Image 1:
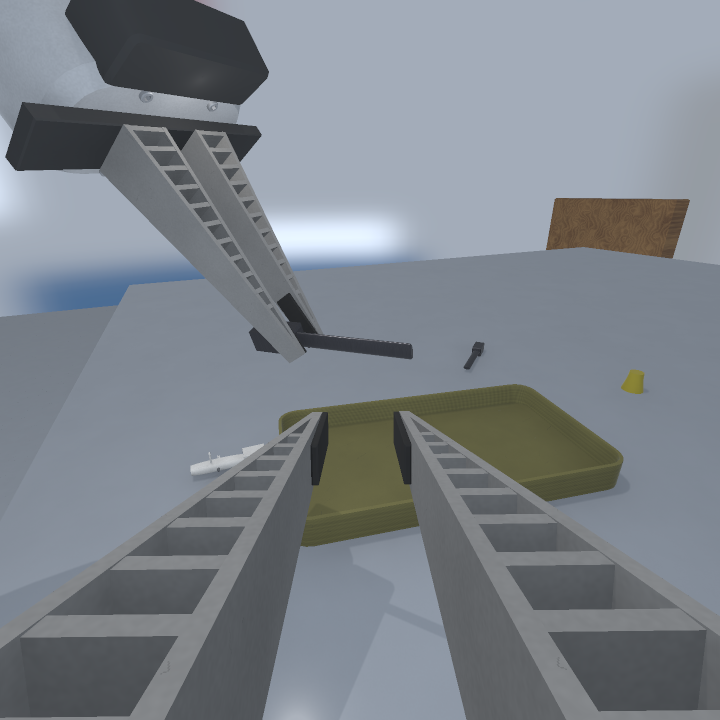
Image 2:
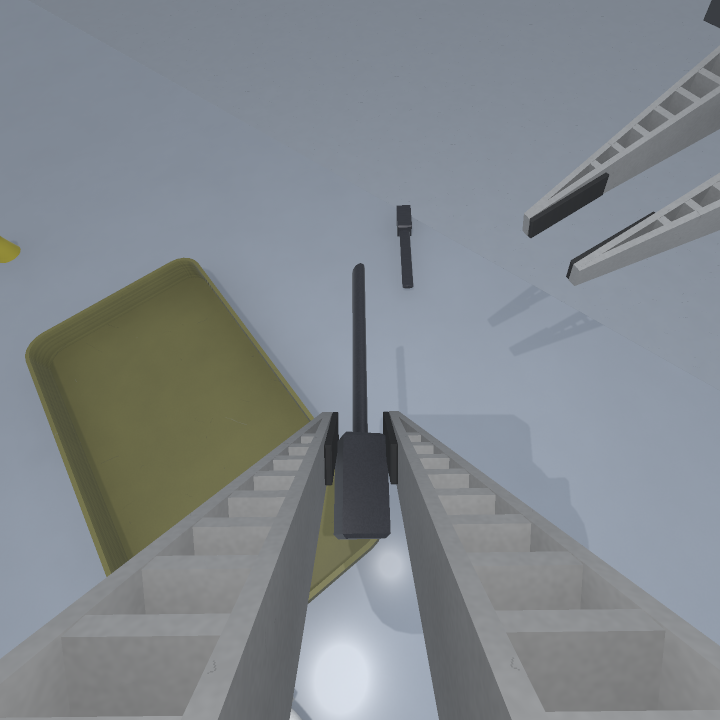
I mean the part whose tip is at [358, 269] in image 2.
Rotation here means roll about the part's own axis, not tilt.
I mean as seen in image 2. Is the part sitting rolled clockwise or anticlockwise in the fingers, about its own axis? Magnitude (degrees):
clockwise, 14 degrees
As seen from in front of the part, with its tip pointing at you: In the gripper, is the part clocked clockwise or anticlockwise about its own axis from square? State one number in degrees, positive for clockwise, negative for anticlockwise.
-14
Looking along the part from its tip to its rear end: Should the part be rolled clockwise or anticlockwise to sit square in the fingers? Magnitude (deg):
clockwise, 14 degrees
